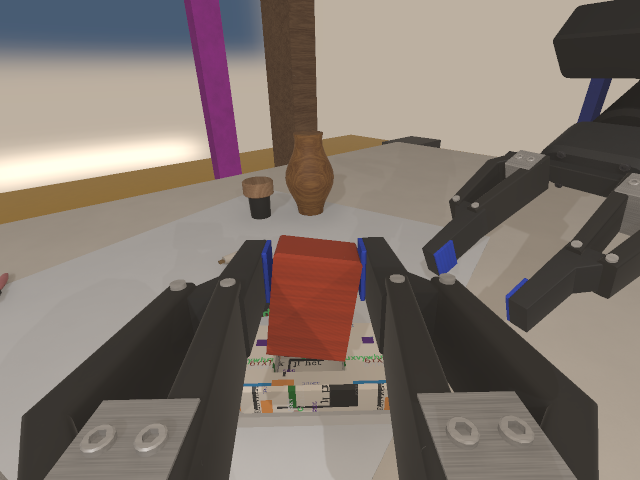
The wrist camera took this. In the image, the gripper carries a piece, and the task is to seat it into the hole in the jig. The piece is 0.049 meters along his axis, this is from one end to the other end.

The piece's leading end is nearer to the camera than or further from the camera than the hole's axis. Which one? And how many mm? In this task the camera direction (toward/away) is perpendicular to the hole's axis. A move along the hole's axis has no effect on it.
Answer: 20.7 mm nearer
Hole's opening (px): (309, 353)
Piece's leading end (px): (306, 343)
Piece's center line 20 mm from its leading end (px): (310, 307)
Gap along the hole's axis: 24.3 mm
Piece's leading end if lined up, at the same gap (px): (307, 317)
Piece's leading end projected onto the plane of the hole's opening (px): (308, 382)
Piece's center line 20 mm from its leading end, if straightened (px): (304, 307)
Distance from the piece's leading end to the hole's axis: 20.7 mm
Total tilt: 8.2°
